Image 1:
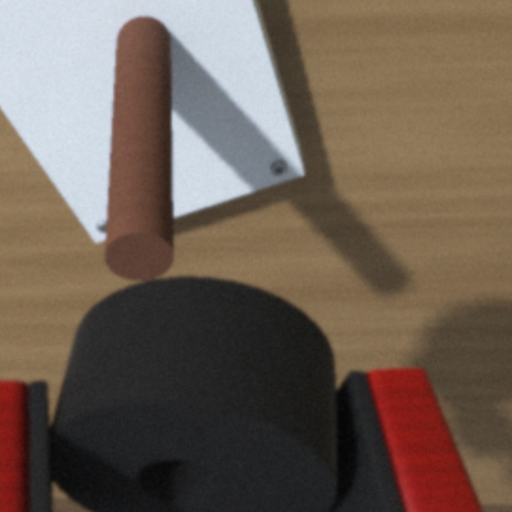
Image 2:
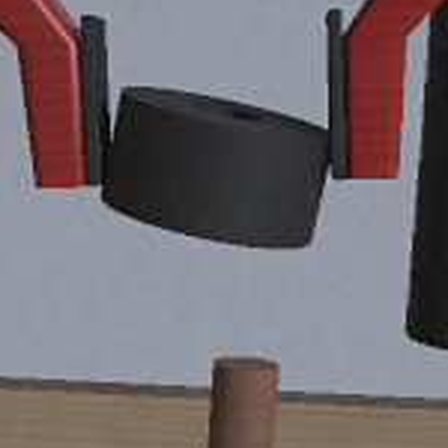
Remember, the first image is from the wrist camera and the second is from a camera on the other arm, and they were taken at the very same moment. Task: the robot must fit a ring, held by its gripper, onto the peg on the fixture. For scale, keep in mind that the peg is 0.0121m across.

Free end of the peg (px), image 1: (139, 257)
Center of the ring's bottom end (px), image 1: (199, 367)
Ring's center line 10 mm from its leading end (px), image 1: (192, 425)
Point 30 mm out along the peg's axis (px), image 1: (136, 407)
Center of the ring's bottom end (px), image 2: (206, 219)
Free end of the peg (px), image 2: (246, 363)
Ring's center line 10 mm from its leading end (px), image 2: (218, 164)
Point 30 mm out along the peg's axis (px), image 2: (258, 199)
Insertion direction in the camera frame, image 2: [-0.08, 0.98, 0.20]
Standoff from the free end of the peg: 26 mm
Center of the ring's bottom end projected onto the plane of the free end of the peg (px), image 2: (196, 367)
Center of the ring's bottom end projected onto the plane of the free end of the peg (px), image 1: (195, 233)

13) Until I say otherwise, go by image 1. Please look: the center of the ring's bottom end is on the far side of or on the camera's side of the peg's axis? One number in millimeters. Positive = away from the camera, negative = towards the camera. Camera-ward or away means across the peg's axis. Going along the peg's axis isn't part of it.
-5

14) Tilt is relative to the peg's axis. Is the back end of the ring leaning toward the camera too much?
Yes

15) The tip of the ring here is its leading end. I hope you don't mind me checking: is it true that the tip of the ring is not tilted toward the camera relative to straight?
Yes

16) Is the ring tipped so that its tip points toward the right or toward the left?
Its tip points toward the right.

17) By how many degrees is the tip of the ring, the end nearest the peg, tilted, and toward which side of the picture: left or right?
8° to the right

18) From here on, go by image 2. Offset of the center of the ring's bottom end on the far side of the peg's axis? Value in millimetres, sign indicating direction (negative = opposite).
-6
